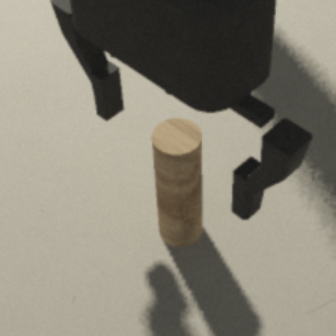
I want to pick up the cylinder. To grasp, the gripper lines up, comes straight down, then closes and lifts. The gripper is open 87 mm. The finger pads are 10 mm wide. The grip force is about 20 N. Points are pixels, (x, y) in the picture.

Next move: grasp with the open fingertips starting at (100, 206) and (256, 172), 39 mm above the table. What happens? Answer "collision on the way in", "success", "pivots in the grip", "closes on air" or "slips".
success
